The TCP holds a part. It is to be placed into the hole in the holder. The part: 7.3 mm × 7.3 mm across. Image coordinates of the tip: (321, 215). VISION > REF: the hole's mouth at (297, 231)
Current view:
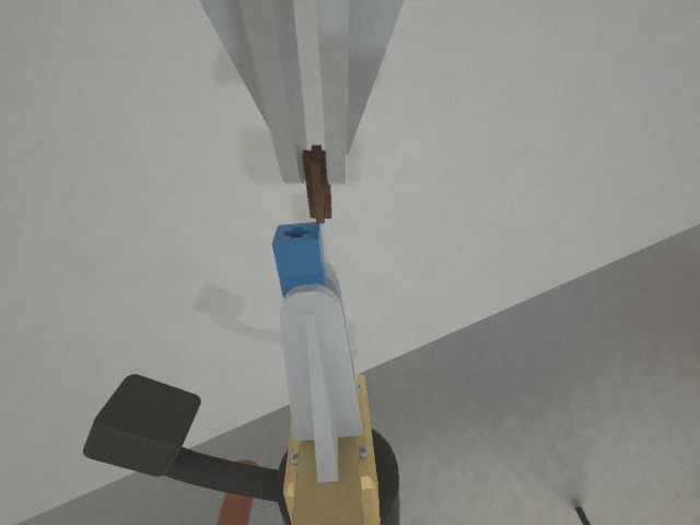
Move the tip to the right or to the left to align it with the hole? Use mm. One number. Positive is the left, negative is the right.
8.8

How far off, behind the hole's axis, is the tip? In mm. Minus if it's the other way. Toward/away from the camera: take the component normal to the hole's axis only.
6.2
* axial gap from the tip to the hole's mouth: 2.1 mm
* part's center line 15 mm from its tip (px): (318, 185)
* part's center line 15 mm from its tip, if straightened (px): (316, 172)

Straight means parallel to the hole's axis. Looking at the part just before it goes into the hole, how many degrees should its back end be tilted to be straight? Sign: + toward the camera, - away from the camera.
-30°

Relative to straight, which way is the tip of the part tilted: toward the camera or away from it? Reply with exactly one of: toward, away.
away
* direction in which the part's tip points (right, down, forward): [-0.02, 0.51, 0.86]
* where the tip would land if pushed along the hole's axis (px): (321, 221)
